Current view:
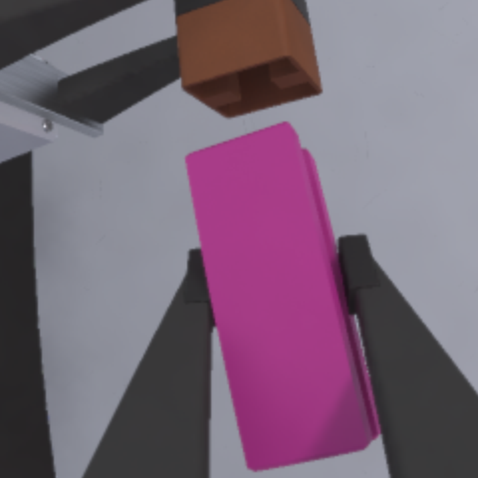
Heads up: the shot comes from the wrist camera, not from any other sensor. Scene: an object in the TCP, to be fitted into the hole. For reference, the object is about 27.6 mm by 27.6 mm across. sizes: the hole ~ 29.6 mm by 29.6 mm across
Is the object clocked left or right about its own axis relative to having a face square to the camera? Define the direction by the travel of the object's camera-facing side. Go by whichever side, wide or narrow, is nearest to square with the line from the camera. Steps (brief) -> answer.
Across its leading end, its midline runs from [208, 168] to [297, 139]
Square to the camera, that would run from [205, 164] to [299, 143]
So it's rolled about 13° left
Final answer: Left

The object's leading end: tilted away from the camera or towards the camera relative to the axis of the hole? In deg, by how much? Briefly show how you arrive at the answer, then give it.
If it were straight, the object would be seen about 73° from end-on
It's seen about 66° from end-on
Its tail end leans 73 - 66 = 7° towards the camera, so its leading end points away from the camera
Final answer: Away, 7 deg

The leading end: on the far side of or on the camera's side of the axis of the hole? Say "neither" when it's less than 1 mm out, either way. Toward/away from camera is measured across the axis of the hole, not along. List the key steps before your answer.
Leading end at [252, 154], hole at [255, 90]
Gap along the axis ≈ 21.6 mm
Pushed straight in, it lands at [242, 79]
Its miss has a component of 12.1 px towards the camera
Scale that way ≈ 1.4 px/mm
Offset = 12.1 / 1.4 = 8.6 mm
Final answer: Camera's side

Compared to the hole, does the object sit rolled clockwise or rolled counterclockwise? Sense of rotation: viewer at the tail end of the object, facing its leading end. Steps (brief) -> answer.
Across its leading end, its midline runs from [208, 168] to [297, 139]
Matched to the hole, that would run from [210, 169] to [296, 138]
So it's rolled about 5° clockwise
Final answer: Clockwise

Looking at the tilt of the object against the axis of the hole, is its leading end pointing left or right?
Left

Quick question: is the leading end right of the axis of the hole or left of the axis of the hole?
Left

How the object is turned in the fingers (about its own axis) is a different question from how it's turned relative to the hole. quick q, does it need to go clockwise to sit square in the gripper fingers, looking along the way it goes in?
yes

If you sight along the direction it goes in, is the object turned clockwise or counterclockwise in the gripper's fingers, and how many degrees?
Counterclockwise, 15 degrees

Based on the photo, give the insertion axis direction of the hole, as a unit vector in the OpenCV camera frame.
[-0.15, -0.97, 0.17]

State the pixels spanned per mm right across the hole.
3.5
